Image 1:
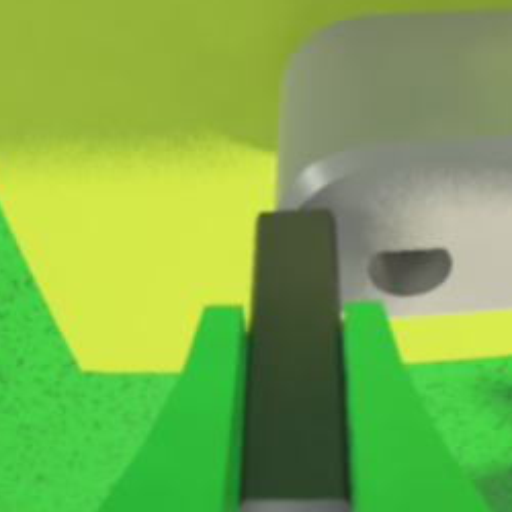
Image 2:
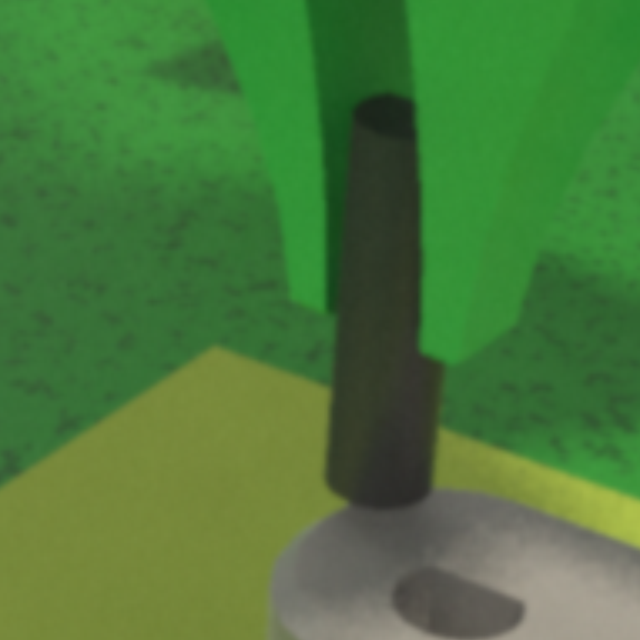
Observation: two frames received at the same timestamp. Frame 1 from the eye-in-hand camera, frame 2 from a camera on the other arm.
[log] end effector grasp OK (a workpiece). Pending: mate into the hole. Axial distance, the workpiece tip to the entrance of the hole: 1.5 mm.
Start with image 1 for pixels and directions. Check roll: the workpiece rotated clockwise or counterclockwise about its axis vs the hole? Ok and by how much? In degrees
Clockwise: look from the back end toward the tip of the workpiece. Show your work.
Across its tip, its midline runs from x=254, y=228 to x=336, y=226
Matched to the hole, that would run from x=254, y=230 to x=336, y=224
So it's rolled about 3° clockwise
=> 3 degrees clockwise
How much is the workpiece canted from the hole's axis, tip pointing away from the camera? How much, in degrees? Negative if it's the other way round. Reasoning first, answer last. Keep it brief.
Tip at x=295, y=227
20 mm back along its center line: x=295, y=400
If it were straight, that would be at x=290, y=399
The difference has a component of 1.8 px away from the camera
At about 6.89 px/mm, that's 1.8 / 6.89 = 0.3 mm
Its back end leans asin(0.3 / 20) = 1° that way, so its tip points towards the camera
=> -1
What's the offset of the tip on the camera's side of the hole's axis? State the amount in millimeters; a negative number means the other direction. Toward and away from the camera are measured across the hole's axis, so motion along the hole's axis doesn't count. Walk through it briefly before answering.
Image 1: tip at x=295, y=227, hole at x=410, y=268
Image 2: tip at x=378, y=479, hole at x=458, y=602
Let g be the gap along the axis, d the offset away from image 1's camera, and s the offset to the right in image 1
s ≈ -11.6 mm
In image 1 it looks -5.6 mm out along the axis: 0.73 g + 0.68 d + 0.07 s = -5.6
In image 2 it looks 8.4 mm out along the axis: 0.83 g - 0.51 d - 0.24 s = 8.4
Solving: g = 1.5 mm, d = -8.6 mm
=> 8.6
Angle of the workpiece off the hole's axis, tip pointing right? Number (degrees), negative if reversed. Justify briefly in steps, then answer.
Tip at x=295, y=227
20 mm back along its center line: x=295, y=400
If it were straight, that would be at x=290, y=399
The difference has a component of 4.5 px right
At about 12.62 px/mm, that's 4.5 / 12.62 = 0.4 mm
Its back end leans asin(0.4 / 20) = 1° that way, so its tip points left
=> -1
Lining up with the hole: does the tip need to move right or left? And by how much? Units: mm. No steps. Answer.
11.6 mm right
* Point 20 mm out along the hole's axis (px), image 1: x=430, y=428
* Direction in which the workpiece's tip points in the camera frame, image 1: [0.00, -0.64, 0.77]
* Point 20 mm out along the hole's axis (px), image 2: x=483, y=352
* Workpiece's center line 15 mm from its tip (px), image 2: x=394, y=303
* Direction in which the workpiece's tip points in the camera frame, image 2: [-0.03, 0.87, 0.49]
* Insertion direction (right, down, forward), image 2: [-0.02, 0.88, 0.47]
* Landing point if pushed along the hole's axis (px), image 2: x=377, y=496
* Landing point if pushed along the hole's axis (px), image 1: x=295, y=217
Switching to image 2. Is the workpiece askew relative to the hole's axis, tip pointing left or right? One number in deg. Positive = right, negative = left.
-1
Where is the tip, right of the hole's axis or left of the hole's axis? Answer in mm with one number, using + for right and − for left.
-6.5
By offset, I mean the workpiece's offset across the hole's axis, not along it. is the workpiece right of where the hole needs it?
no
